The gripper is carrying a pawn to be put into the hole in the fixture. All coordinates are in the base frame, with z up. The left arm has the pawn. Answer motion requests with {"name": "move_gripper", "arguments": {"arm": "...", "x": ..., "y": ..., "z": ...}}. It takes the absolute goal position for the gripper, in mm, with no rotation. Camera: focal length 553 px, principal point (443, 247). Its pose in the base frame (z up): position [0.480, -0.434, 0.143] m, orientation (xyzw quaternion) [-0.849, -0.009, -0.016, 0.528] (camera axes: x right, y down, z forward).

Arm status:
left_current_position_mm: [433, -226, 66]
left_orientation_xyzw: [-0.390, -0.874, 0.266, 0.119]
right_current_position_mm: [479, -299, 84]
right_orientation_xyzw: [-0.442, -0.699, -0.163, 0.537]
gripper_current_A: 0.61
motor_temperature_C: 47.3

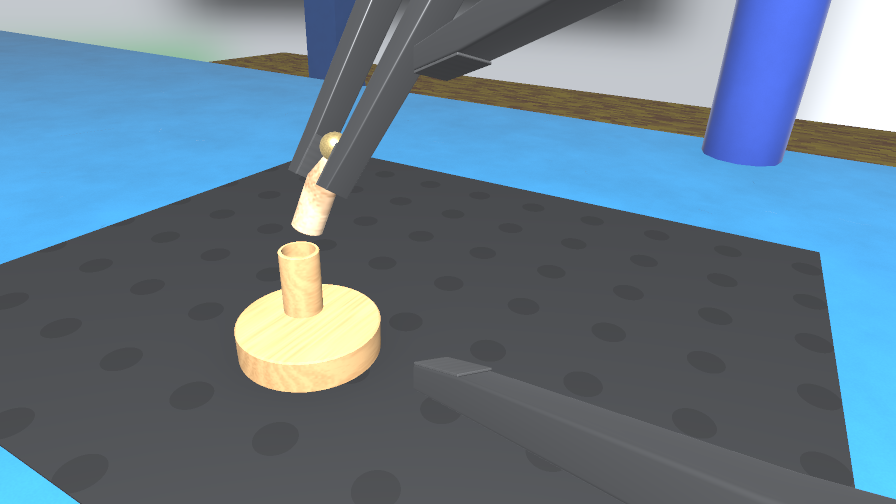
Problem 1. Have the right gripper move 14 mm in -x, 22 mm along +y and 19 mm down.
{"name": "move_gripper", "arguments": {"arm": "right", "x": 465, "y": -277, "z": 65}}
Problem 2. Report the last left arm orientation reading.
[-0.390, -0.874, 0.266, 0.119]
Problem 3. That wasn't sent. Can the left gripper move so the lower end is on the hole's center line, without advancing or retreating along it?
{"name": "move_gripper", "arguments": {"arm": "left", "x": 432, "y": -238, "z": 66}}
